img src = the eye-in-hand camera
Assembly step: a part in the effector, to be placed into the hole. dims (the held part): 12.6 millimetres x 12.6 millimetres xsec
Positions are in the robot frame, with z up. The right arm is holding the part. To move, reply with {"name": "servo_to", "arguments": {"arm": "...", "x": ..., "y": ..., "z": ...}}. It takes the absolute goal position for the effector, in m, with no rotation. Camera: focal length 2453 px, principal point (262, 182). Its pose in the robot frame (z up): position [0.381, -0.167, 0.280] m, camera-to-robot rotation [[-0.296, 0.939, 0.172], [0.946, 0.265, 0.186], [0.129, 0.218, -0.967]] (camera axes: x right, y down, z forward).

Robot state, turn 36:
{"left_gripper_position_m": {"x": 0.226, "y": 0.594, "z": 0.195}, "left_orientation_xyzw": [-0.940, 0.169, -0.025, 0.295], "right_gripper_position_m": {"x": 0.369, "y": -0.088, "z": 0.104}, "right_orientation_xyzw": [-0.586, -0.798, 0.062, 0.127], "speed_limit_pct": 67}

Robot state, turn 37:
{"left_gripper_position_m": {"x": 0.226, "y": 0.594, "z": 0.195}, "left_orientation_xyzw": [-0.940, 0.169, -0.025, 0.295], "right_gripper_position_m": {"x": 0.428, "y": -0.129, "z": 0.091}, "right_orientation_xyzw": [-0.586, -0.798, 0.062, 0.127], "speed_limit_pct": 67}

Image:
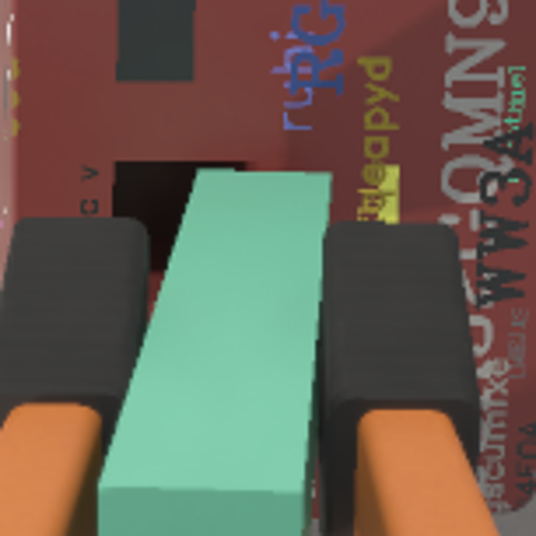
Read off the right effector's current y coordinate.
-0.129 m
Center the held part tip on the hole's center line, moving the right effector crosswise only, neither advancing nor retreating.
{"name": "servo_to", "arguments": {"arm": "right", "x": 0.431, "y": -0.135, "z": 0.091}}
